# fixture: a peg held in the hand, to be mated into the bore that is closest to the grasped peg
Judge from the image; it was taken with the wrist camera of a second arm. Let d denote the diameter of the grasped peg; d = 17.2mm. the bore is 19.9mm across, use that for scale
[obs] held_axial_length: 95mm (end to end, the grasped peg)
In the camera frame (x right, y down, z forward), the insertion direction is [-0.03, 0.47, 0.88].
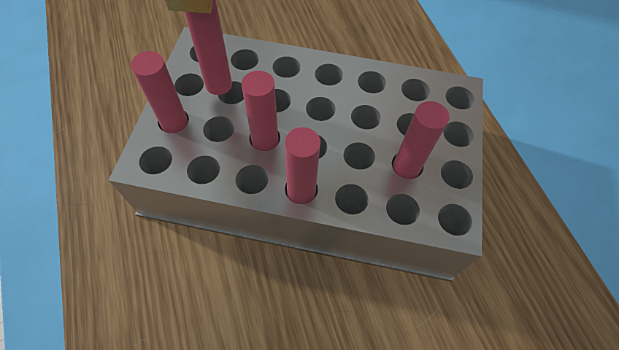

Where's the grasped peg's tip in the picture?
[218, 84]
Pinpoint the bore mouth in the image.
[232, 92]
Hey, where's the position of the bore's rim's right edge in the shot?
[246, 89]
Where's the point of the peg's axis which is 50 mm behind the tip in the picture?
[203, 21]
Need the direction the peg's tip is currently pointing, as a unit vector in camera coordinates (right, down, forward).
[-0.03, 0.48, 0.87]
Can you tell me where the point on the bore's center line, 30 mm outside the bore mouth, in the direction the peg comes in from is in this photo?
[225, 60]
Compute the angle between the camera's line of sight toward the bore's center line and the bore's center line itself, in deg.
40 deg
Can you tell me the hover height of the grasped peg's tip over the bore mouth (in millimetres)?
11 mm
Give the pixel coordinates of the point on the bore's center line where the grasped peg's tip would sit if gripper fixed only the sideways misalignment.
[229, 81]
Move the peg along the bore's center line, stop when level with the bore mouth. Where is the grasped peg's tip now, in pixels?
[221, 95]
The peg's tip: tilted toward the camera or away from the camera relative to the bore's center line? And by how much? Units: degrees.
toward, 1 deg
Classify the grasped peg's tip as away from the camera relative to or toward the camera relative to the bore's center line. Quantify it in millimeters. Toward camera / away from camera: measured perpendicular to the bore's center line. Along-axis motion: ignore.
toward, 1 mm
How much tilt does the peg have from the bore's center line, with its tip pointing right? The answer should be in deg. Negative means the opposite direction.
-1
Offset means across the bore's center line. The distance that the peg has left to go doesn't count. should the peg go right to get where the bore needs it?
yes
